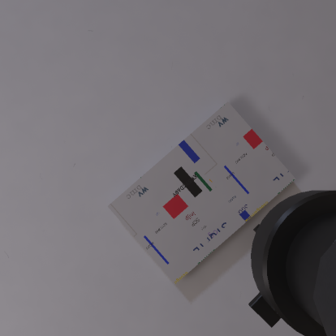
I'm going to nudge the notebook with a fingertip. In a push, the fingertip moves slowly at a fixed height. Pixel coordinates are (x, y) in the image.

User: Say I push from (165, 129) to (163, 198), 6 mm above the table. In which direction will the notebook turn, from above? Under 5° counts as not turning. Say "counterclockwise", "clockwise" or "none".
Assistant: counterclockwise
